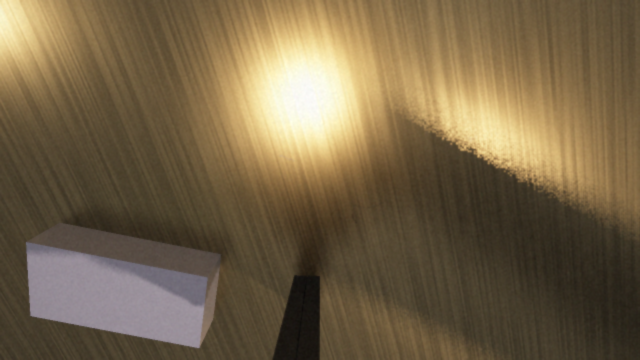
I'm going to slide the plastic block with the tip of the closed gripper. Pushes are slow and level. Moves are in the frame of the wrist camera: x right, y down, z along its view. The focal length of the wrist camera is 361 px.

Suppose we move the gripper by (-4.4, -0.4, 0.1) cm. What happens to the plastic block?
It slides along with almost no turn.
